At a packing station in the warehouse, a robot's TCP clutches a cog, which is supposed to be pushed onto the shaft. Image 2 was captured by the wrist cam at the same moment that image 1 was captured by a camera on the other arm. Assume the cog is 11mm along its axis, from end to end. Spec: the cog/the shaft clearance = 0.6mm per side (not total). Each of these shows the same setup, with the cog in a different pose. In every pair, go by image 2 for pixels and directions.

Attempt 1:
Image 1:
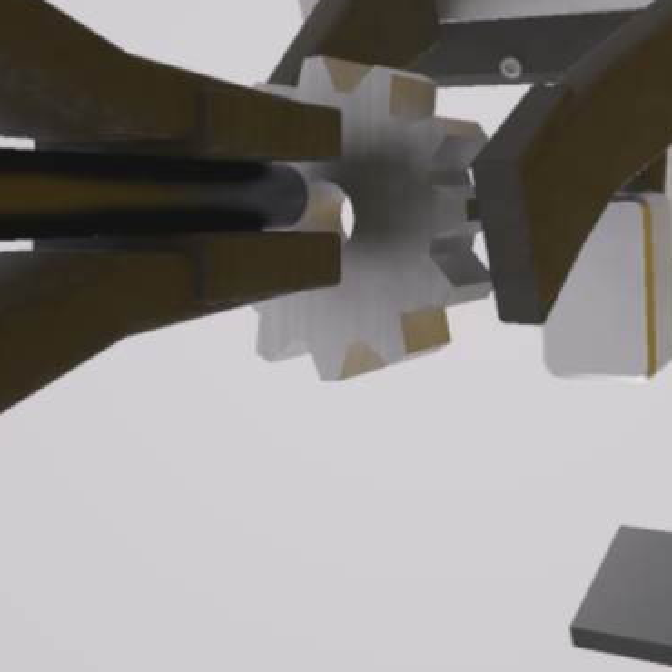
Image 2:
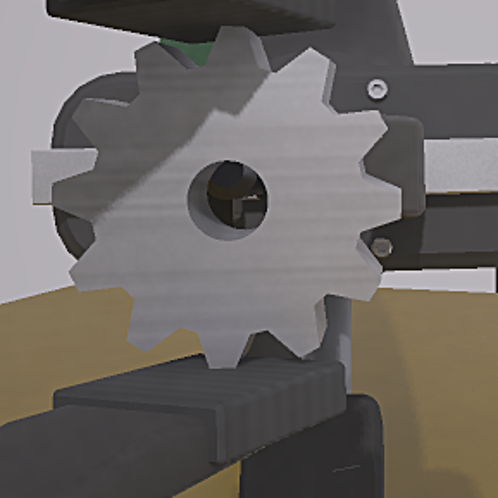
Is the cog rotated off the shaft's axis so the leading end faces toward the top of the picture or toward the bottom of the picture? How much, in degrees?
up, 3°

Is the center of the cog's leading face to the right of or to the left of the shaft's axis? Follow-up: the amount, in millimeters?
right, 3 mm

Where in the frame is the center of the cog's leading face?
[243, 193]

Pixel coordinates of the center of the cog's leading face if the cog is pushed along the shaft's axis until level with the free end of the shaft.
[247, 192]

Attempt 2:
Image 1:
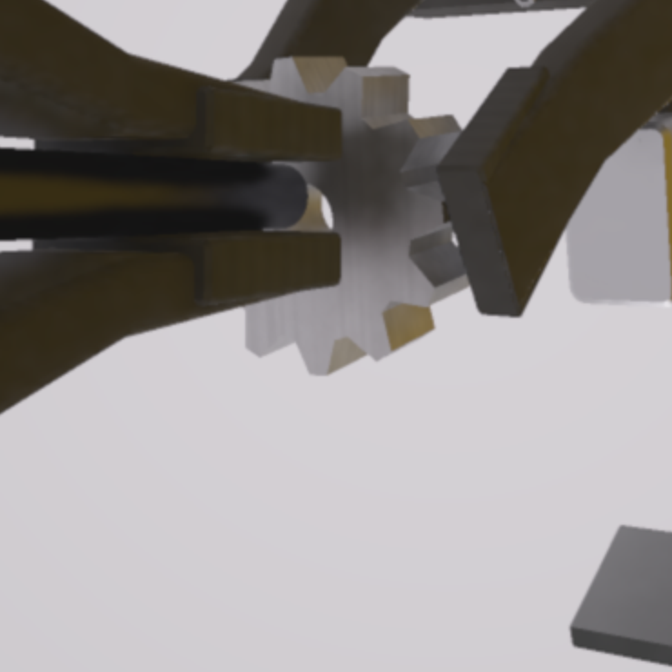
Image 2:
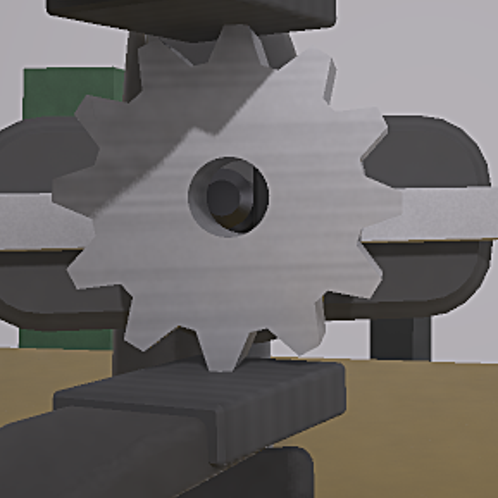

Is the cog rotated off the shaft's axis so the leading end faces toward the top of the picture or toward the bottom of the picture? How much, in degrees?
up, 3°

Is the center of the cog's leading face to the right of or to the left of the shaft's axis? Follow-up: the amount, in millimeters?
right, 3 mm

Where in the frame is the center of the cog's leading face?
[243, 196]

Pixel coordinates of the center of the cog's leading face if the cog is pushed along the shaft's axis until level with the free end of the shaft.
[243, 197]

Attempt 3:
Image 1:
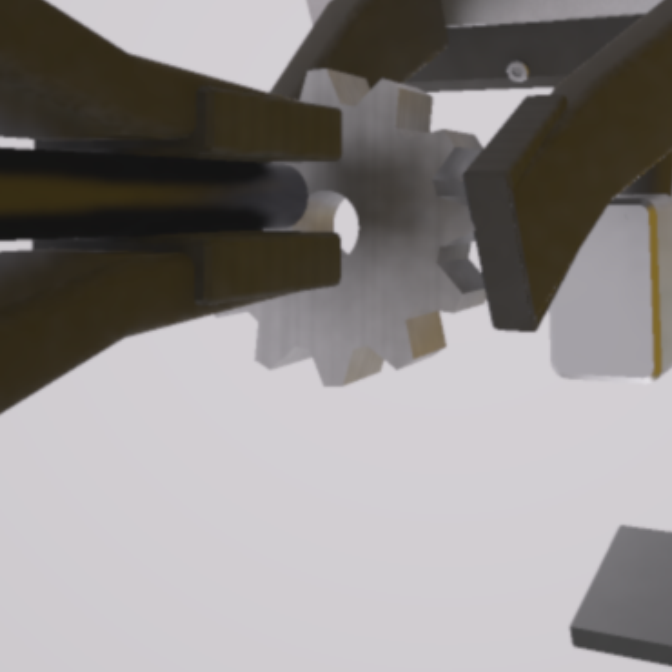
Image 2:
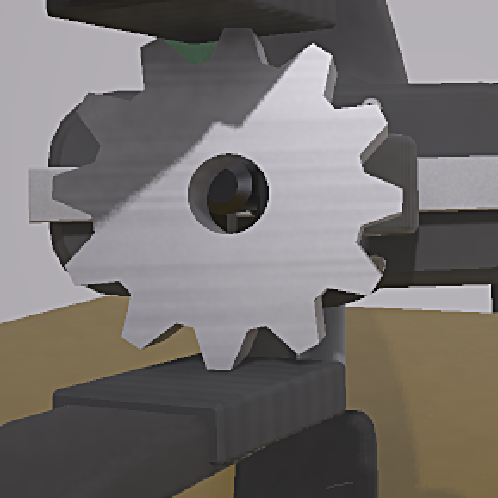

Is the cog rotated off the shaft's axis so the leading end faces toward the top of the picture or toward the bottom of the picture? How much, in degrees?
down, 4°

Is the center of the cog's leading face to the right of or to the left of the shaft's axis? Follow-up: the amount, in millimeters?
right, 4 mm

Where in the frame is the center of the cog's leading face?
[243, 199]

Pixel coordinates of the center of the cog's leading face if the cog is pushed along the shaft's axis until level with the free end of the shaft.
[249, 199]
